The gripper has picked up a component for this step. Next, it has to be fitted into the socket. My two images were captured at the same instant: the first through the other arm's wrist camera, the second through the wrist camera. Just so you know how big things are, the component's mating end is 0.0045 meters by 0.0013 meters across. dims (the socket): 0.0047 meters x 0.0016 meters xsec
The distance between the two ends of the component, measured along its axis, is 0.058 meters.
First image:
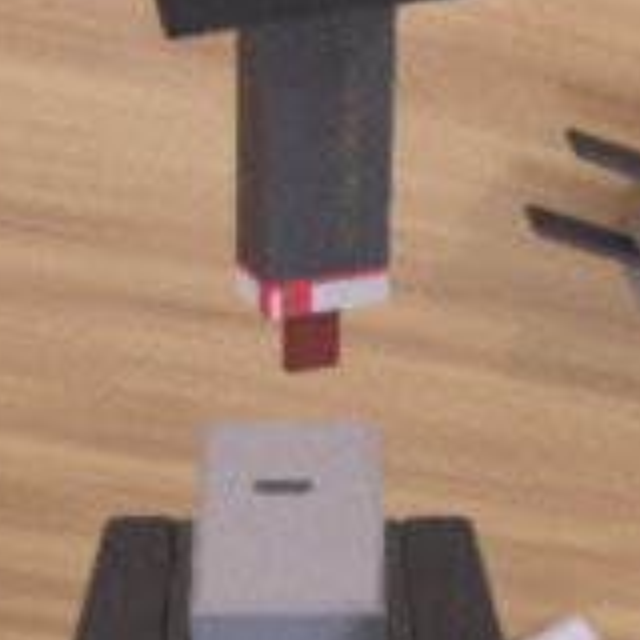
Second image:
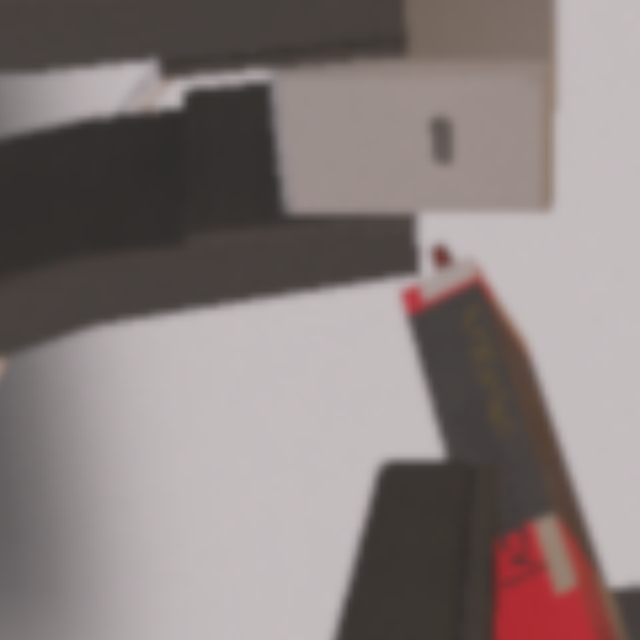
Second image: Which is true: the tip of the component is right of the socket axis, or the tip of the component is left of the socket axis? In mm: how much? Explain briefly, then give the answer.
Tip at [447, 262], socket at [441, 140]
Gap along the axis ≈ 11.3 mm
Pushed straight in, it lands at [455, 163]
Its miss has a component of 15.9 px right
Scale that way ≈ 13.41 px/mm
Offset = 15.9 / 13.41 = 1.2 mm
Answer: 1.2 mm right
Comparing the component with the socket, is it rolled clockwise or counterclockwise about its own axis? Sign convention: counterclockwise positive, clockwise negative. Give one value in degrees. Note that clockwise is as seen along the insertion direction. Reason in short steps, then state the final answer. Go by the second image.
Across its tip, its midline runs from [439, 266] to [455, 258]
Matched to the socket, that would run from [438, 264] to [456, 261]
So it's rolled about 23° counterclockwise
Answer: 23
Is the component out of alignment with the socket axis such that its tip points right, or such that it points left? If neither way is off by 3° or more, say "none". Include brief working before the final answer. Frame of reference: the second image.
Tip at [447, 262]
30 mm back along its center line: [544, 578]
If it were straight, that would be at [421, 587]
The difference has a component of 122.0 px right
At about 16.42 px/mm, that's 122.0 / 16.42 = 7.4 mm
Its rear end leans asin(7.4 / 30) = 14° that way, so its tip points left
Answer: Left
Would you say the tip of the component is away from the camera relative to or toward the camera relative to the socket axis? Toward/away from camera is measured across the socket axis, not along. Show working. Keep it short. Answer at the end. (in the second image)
The second image: tip at [447, 262], socket at [441, 140]
The first image: tip at [311, 366], socket at [282, 486]
Let g be the gap along the axis, d the offset away from the second image's camera, and s the offset to the right in the second image
s ≈ 1.2 mm
In the second image it looks 8.5 mm out along the axis: 0.61 g + 0.79 d = 8.5
In the first image it looks 8.8 mm out along the axis: 0.72 g - 0.08 d + 0.69 s = 8.8
Solving: g = 11.3 mm, d = 2.0 mm
Answer: Away
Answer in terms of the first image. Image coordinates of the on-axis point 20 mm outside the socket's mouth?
[281, 279]
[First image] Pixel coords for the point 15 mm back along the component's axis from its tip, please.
[313, 172]
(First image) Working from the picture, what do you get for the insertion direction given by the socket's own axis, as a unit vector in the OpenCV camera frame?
[0.00, 0.71, 0.71]
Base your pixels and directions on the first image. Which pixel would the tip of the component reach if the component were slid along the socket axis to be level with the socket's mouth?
[309, 477]
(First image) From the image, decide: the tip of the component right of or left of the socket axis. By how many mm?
2.1 mm right
